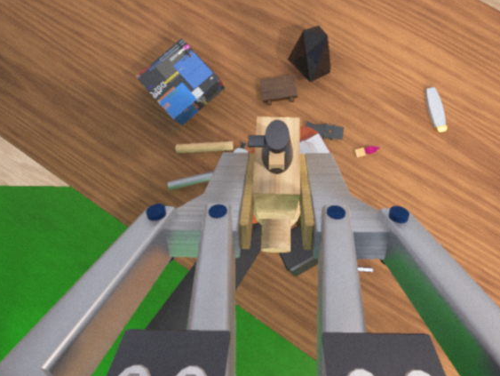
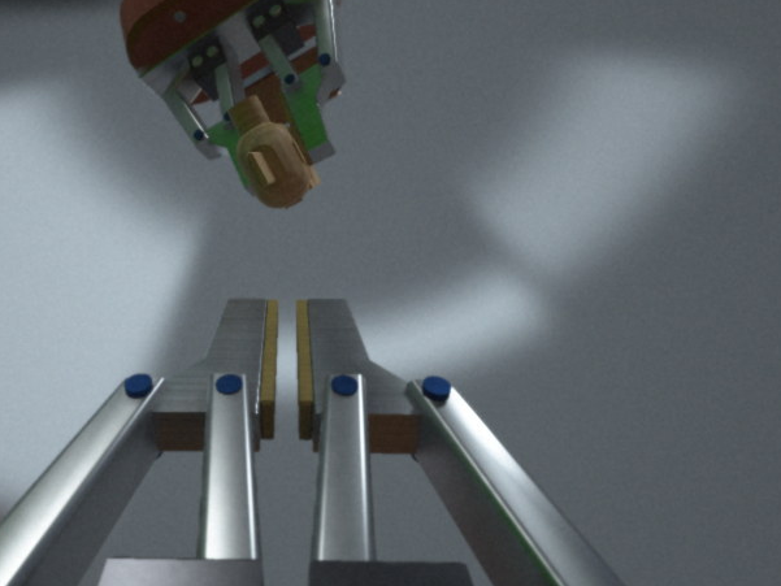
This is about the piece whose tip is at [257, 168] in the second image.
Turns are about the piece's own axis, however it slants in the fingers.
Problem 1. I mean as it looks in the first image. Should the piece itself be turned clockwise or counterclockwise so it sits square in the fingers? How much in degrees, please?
1° counterclockwise
